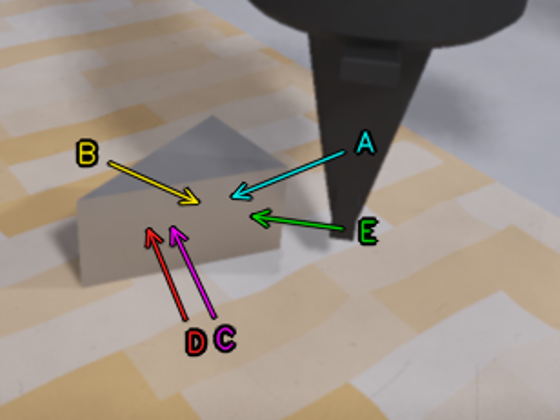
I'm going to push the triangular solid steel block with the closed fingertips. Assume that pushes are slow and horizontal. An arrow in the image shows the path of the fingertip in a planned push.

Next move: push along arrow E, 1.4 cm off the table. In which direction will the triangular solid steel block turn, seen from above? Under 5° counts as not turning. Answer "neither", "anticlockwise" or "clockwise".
neither

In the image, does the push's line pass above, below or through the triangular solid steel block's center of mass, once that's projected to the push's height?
Through it

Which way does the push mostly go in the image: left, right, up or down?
left

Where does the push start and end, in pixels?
From (342, 228) to (253, 216)
